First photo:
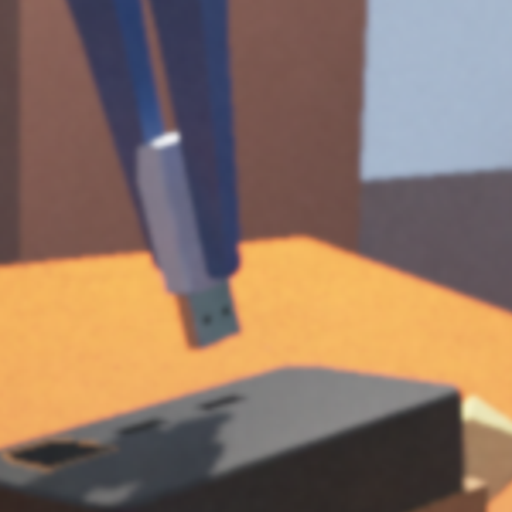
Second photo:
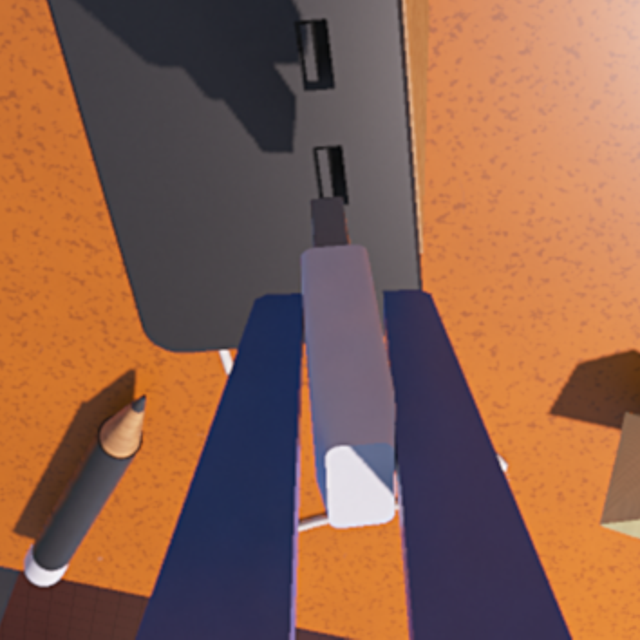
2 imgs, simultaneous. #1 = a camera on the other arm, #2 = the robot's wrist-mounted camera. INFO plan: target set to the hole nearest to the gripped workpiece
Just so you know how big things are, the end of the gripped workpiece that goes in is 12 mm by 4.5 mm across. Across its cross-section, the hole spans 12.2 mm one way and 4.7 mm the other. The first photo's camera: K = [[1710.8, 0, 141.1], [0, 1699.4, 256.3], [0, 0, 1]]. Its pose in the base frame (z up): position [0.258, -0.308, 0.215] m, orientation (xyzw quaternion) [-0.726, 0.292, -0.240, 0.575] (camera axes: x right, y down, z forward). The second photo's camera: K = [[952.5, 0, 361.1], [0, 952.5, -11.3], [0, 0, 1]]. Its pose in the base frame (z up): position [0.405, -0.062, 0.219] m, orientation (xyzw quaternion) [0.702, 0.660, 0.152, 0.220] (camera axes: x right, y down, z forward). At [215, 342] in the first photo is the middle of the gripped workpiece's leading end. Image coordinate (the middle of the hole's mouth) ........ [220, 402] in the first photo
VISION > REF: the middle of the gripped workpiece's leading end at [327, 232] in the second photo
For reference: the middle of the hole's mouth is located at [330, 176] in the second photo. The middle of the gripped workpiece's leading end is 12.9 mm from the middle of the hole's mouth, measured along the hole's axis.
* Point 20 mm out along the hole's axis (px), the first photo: [215, 306]
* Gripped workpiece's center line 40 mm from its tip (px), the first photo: [170, 151]
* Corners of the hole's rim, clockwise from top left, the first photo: [191, 407], [232, 395], [249, 397], [208, 410]
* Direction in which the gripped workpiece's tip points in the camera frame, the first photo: [0.23, 0.96, 0.18]
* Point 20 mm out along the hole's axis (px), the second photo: [331, 276]
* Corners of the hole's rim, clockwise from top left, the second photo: [311, 147], [342, 144], [349, 205], [319, 207]
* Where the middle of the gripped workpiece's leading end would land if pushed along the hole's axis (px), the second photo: [327, 172]
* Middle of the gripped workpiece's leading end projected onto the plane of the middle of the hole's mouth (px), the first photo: [218, 403]
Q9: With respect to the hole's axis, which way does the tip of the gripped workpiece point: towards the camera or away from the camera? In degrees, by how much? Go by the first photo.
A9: Away, 2 deg
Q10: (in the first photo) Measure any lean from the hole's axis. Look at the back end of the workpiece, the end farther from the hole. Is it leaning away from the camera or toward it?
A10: Toward it
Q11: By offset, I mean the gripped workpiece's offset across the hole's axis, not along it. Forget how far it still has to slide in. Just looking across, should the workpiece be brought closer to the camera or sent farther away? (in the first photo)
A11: farther away
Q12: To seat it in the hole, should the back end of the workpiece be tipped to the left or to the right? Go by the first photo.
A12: right
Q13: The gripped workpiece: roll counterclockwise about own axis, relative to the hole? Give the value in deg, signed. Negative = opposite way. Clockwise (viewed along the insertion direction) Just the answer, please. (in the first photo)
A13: -4
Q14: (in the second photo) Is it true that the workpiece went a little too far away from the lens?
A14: No
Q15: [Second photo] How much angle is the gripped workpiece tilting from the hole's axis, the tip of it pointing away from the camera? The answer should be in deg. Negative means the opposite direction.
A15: 9
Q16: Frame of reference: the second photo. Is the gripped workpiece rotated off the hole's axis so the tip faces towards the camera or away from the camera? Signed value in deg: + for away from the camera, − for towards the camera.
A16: 9
